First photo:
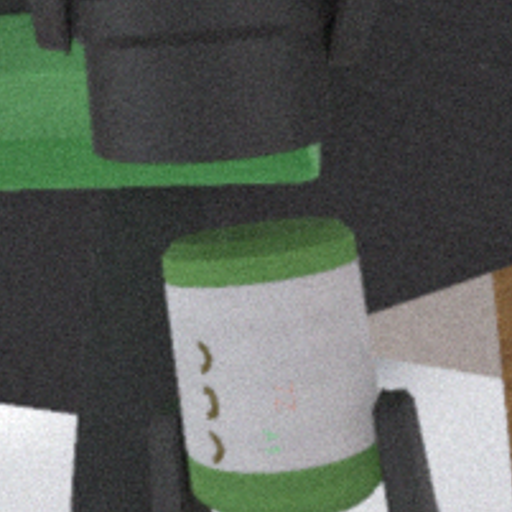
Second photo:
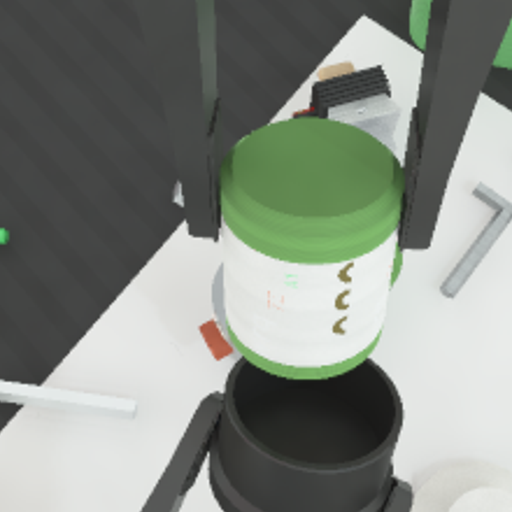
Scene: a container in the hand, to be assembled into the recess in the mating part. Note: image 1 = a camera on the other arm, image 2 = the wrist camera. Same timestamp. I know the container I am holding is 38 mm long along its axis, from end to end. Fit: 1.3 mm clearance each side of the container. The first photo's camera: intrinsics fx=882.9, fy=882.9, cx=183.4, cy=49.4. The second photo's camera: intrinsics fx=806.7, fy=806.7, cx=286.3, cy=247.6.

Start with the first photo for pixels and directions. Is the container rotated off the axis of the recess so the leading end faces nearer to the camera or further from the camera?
Further
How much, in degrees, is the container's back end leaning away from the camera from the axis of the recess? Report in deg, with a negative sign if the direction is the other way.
-8.9
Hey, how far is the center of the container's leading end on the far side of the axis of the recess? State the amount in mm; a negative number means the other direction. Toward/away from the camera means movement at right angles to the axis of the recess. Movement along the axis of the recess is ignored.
3.1
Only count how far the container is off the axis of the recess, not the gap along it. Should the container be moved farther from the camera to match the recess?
No
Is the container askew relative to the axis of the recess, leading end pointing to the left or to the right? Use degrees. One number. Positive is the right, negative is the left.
-3.5
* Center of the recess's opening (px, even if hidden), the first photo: (211, 142)
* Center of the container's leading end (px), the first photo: (255, 230)
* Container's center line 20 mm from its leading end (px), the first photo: (274, 364)
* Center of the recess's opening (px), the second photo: (314, 397)
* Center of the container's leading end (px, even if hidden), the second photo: (303, 323)
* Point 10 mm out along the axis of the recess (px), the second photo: (322, 360)
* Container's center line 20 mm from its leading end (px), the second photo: (308, 246)
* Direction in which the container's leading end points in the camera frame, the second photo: [-0.02, 0.72, 0.69]
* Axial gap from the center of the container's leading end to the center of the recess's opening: 14.5 mm
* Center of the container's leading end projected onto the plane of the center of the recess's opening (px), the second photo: (293, 377)
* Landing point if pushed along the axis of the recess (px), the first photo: (247, 136)
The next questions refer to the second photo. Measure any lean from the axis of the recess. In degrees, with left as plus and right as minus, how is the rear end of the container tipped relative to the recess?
+4.9°
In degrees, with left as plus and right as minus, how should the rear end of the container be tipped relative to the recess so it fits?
-4.9°
